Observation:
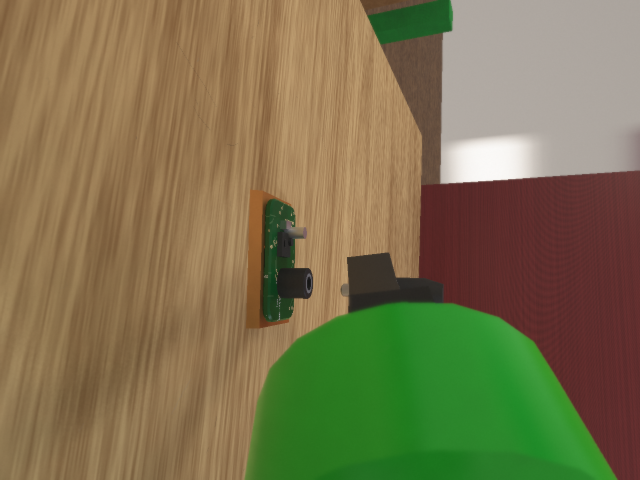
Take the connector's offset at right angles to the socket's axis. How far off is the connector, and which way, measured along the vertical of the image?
2.5 mm toward the bottom
